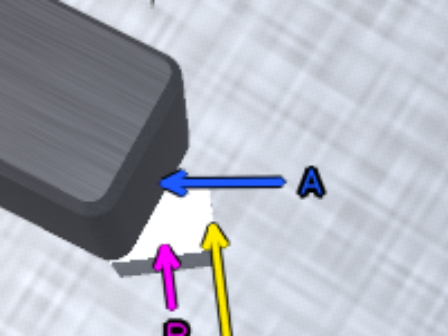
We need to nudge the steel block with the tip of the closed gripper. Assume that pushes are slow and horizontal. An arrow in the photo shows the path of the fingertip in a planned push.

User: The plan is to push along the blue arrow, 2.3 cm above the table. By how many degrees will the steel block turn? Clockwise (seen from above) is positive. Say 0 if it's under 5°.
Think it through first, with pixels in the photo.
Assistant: The push goes from (281, 181) to (164, 183).
In the photo, it goes mostly left.
The center of mass is at (162, 229). Projected to the push's height, it's at (160, 223).
The push's line passes above the center of mass.
Pushing left, above the center of mass, turns it counterclockwise.
Answer: -42
